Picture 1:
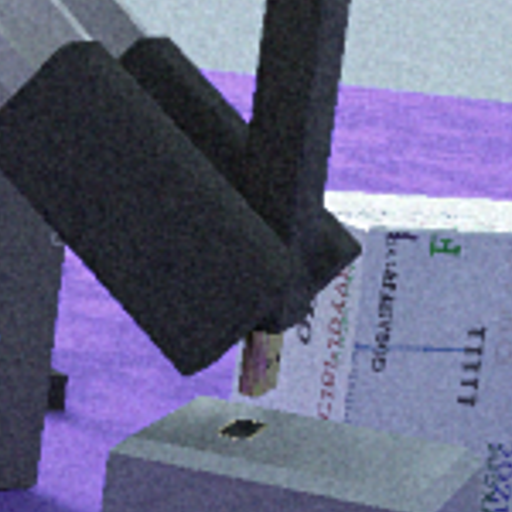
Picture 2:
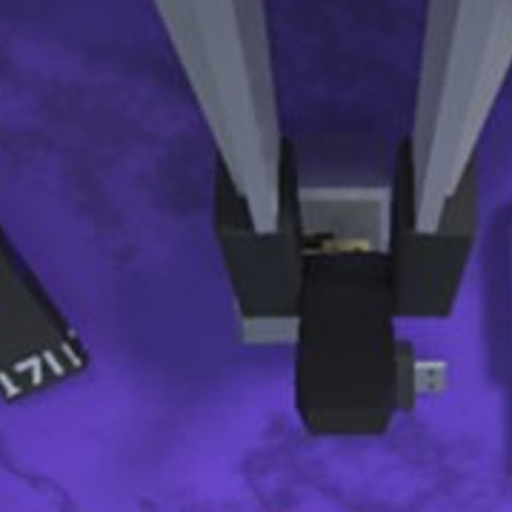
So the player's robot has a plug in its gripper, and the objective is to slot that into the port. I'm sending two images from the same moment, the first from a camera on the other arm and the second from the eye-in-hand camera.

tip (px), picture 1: (257, 390)
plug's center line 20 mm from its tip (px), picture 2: (346, 306)
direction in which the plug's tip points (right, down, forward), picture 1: [-0.12, 0.99, 0.09]
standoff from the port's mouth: 2.8 mm
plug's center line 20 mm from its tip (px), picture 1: (283, 196)
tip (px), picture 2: (346, 246)
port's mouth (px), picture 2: (310, 241)
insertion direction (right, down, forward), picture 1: [-0.11, 0.99, 0.10]
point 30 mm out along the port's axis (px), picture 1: (281, 130)
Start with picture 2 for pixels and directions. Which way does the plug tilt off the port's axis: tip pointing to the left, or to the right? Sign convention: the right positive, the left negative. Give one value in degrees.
-1
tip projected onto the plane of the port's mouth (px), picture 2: (346, 238)
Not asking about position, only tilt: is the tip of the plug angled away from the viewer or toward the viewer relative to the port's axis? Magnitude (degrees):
0 degrees
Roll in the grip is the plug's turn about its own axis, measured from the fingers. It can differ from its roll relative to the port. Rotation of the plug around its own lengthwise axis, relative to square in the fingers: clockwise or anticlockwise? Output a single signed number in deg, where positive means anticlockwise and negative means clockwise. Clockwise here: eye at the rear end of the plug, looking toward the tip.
0
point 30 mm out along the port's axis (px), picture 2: (300, 335)
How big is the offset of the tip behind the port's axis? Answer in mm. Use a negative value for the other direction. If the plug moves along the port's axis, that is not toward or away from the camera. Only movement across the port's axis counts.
-1.0
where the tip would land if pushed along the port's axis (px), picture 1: (253, 417)
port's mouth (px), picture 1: (242, 429)
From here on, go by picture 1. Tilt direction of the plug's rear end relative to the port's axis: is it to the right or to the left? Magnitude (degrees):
0 degrees
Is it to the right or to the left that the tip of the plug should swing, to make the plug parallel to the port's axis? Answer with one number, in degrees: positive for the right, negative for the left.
0
